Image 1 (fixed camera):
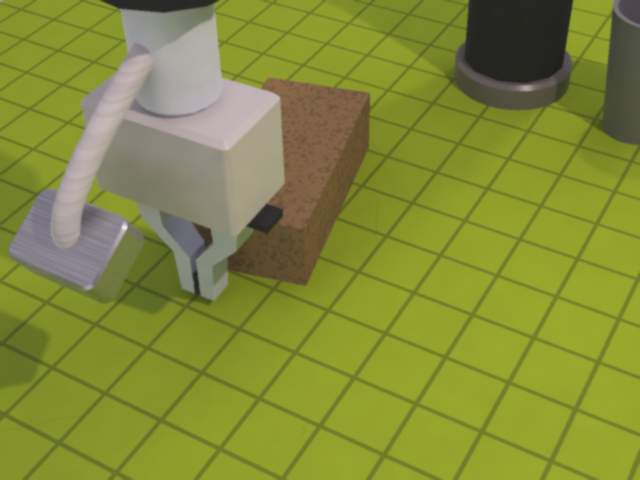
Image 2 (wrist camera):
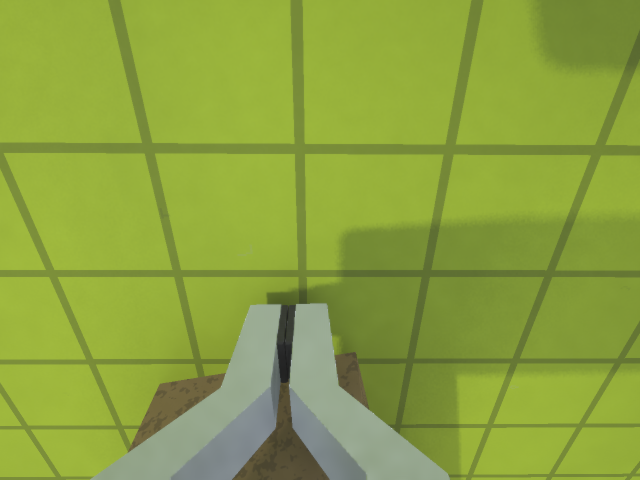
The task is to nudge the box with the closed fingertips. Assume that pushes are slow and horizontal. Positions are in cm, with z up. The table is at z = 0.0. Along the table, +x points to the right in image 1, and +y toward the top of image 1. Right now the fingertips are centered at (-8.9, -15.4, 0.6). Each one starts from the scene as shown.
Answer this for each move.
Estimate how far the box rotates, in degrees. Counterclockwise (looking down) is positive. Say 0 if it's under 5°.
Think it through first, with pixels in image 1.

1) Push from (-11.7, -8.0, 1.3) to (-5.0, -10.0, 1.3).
Center of mass: (285, 174)
Path: (172, 200) to (271, 219)
Looking along the push, its line passes 3.5 cm right of the center of mass.
Pushing on the right turns it counterclockwise.
Answer: 35

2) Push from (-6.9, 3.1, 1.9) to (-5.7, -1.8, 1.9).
Center of mass: (285, 174)
Path: (252, 97) to (266, 136)
Looking along the push, its line passes 0.3 cm right of the center of mass.
The fingertip meets that side 59° from head-on, so it slides along it, and the force ends up left of the center of mass.
That turns it clockwise.
Answer: -16

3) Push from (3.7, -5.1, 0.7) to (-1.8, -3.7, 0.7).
Center of mass: (285, 174)
Path: (402, 177) to (321, 165)
Looking along the push, its line passes 3.5 cm right of the center of mass.
Pushing on the right turns it counterclockwise.
Answer: 27
